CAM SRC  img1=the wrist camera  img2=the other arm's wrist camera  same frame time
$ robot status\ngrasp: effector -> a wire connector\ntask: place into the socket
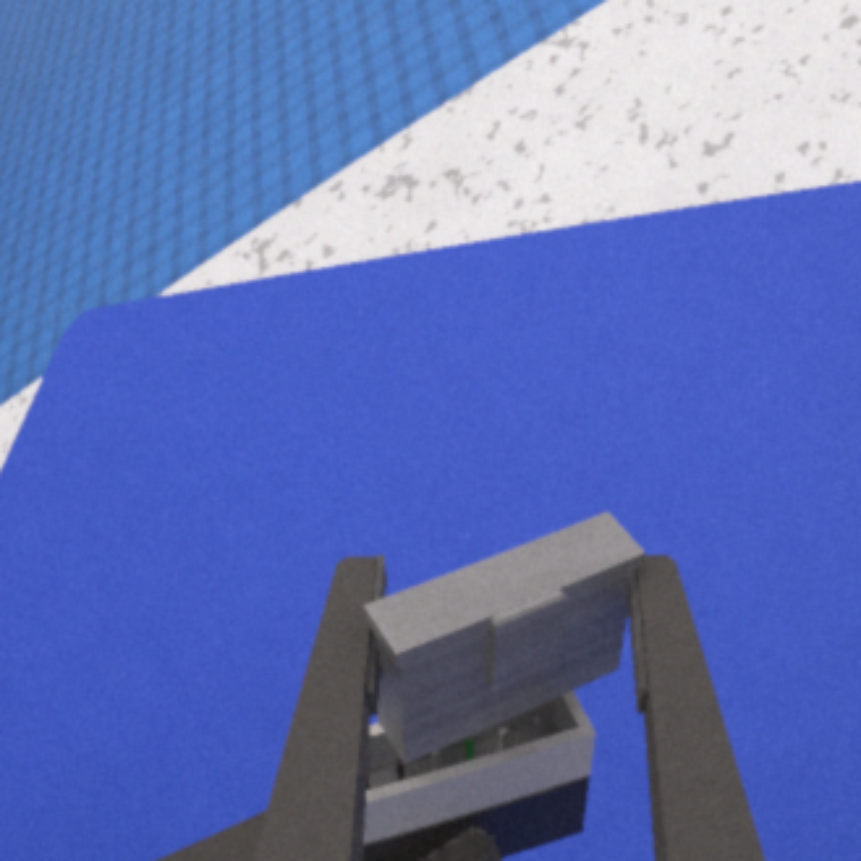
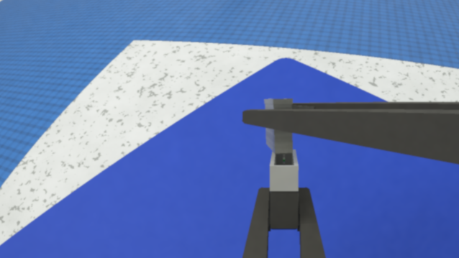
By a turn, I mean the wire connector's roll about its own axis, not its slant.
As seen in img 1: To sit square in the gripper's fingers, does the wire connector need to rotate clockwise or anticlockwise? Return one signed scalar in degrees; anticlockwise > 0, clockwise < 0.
-30
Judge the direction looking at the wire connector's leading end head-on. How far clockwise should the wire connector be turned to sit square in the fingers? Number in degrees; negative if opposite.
-30
